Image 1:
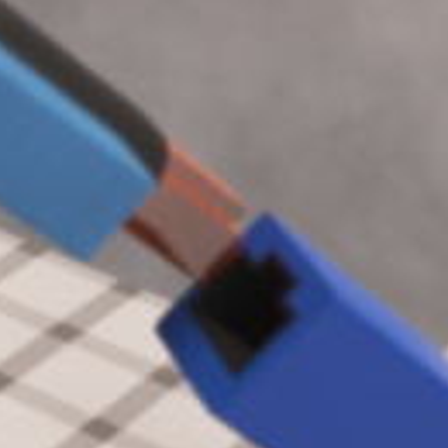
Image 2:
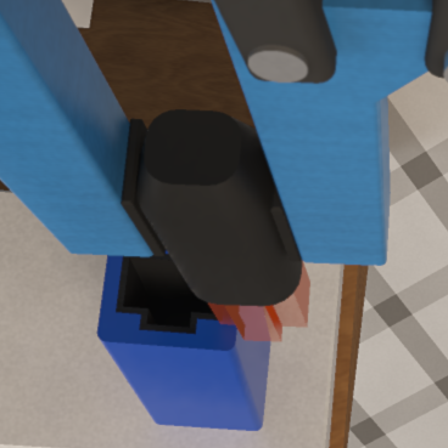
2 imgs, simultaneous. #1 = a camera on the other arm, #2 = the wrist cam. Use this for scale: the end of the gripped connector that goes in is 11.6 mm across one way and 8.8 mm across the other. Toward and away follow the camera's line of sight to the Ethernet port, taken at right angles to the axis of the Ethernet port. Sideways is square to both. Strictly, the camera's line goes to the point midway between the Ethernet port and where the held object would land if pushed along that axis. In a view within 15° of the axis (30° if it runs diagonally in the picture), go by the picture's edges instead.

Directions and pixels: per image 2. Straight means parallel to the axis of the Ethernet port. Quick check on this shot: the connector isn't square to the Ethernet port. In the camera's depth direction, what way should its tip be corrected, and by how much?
Away from the camera, 2°
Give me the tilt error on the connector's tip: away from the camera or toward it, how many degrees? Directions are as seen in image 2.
Toward the camera, 2°
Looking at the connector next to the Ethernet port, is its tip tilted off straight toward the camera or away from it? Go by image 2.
Its tip is tilted off toward the camera.
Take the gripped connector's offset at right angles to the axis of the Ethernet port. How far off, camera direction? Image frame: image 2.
6.4 mm too close to the camera.
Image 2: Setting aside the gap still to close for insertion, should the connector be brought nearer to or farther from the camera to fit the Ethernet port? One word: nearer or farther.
farther
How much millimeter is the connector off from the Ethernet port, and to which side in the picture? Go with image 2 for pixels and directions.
11.0 mm to the right
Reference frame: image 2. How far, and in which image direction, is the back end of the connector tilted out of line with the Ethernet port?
4° to the left
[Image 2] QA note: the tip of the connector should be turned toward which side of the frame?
Left
